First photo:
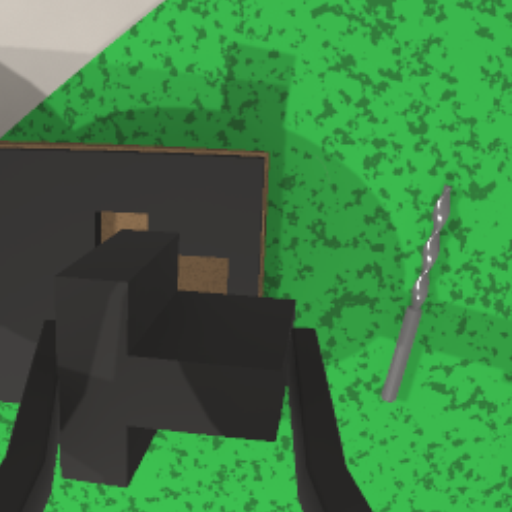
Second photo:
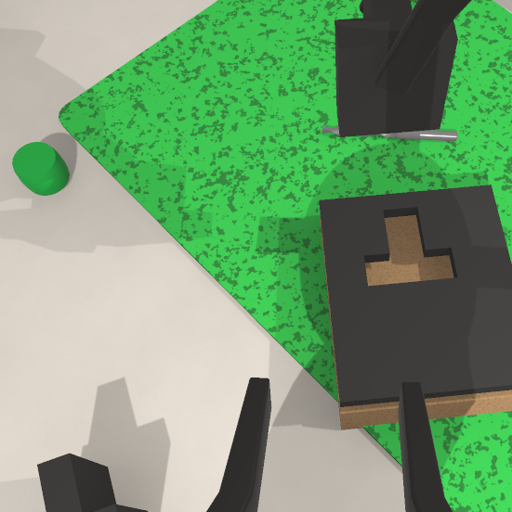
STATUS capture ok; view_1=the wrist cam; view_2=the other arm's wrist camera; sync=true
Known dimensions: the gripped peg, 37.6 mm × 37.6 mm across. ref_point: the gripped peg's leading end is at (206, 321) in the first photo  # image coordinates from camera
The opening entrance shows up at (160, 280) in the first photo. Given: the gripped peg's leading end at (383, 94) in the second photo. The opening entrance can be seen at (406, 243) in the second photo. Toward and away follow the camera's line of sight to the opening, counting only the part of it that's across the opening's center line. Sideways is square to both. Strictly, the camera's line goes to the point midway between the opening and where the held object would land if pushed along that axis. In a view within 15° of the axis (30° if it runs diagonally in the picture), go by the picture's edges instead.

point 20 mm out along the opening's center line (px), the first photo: (147, 298)
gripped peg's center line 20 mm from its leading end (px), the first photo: (188, 353)
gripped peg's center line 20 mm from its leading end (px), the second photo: (386, 52)
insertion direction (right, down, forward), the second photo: [0.01, 0.42, 0.91]
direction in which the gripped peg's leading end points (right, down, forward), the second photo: [0.01, 0.38, 0.92]
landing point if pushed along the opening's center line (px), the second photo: (376, 207)
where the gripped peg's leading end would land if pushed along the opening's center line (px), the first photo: (235, 249)
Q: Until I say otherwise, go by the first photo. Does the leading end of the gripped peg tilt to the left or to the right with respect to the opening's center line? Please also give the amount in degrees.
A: 2° right
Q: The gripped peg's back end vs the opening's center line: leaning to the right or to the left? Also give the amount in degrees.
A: 2° left
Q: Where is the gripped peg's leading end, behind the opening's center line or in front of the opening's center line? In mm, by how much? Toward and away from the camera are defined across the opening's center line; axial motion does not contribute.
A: 21 mm in front
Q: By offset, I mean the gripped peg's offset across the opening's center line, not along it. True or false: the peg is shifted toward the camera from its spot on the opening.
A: True
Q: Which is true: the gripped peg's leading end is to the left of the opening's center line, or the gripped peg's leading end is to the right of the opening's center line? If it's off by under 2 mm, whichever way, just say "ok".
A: right
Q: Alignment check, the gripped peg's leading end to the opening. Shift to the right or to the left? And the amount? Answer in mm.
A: 15 mm left
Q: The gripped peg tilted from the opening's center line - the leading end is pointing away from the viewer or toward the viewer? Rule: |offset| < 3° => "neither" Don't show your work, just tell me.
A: neither
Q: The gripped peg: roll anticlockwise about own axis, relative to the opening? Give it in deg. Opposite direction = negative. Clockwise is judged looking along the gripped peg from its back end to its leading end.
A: 0
